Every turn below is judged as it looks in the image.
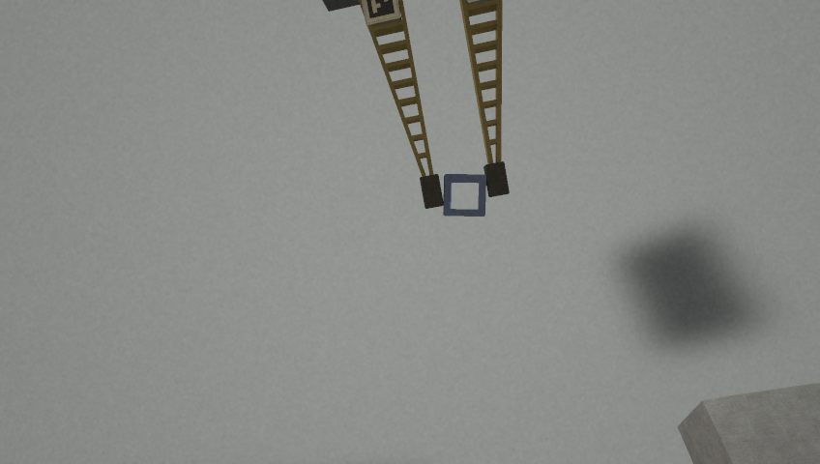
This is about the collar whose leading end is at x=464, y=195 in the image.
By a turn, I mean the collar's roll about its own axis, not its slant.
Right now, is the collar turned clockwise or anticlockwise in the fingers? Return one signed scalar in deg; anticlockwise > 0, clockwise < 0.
-12
